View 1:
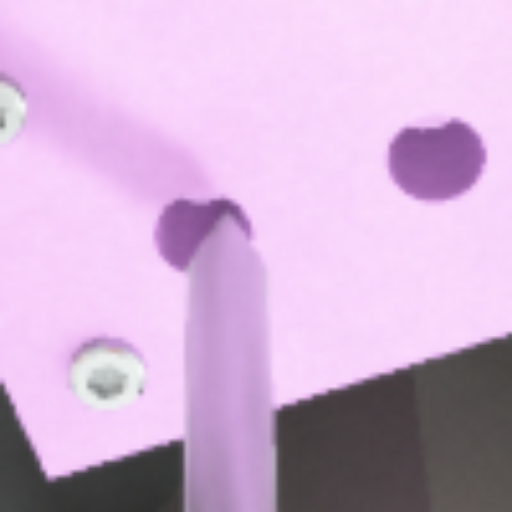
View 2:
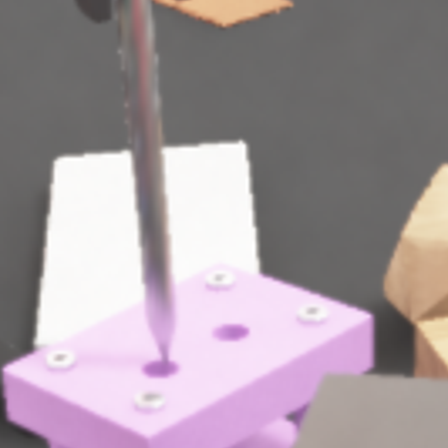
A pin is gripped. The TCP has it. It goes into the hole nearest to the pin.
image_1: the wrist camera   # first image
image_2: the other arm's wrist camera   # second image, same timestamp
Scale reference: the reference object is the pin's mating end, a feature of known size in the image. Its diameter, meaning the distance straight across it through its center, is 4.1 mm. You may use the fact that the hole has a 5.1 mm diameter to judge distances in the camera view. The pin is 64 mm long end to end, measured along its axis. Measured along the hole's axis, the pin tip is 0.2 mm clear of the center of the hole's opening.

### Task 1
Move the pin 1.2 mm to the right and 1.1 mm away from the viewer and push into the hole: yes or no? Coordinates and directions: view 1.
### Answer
No. That move goes the wrong way. Shift the pin 1.2 mm to the left and 1.1 mm away from the viewer. Then push it straight in.
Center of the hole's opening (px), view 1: (203, 235)
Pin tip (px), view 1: (226, 217)
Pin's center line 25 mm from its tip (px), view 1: (230, 490)
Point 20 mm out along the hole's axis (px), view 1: (208, 460)
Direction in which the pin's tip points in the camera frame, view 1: [-0.02, -0.40, 0.92]
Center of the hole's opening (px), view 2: (160, 368)
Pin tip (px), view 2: (165, 361)
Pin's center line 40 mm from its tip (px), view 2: (138, 64)
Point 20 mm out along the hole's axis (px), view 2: (151, 227)
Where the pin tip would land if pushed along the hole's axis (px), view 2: (165, 363)
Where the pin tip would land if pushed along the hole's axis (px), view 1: (226, 216)
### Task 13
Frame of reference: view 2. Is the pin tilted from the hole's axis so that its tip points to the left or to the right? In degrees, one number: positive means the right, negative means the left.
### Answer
+1
